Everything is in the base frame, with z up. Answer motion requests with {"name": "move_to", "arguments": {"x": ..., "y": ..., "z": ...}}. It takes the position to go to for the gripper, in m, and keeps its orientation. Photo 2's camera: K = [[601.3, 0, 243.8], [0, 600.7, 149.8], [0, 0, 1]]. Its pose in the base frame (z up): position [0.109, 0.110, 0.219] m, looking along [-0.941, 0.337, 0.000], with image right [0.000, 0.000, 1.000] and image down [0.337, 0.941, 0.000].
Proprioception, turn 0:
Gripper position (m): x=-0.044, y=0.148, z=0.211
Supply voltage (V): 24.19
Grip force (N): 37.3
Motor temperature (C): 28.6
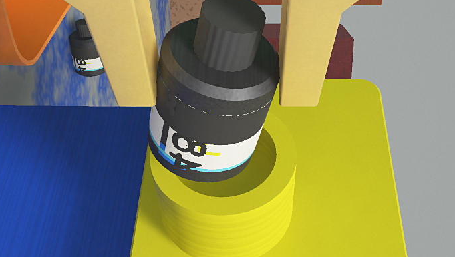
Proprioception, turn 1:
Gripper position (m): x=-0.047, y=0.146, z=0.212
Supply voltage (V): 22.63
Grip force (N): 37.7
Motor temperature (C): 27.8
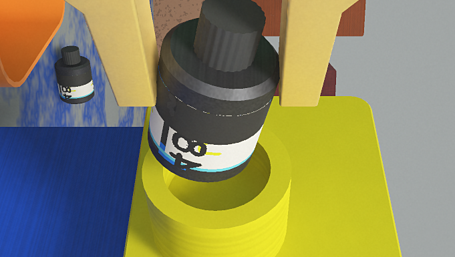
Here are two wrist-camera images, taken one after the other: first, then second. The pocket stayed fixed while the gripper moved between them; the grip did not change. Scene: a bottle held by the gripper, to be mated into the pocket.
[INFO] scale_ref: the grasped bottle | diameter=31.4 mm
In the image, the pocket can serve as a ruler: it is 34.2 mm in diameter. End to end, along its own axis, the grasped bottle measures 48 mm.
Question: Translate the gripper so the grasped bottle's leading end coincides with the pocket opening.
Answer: {"name": "move_to", "arguments": {"x": -0.055, "y": 0.157, "z": 0.217}}
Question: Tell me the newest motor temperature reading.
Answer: 27.8 C
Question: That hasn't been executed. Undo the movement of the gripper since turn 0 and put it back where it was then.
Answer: {"name": "move_to", "arguments": {"x": -0.044, "y": 0.148, "z": 0.211}}
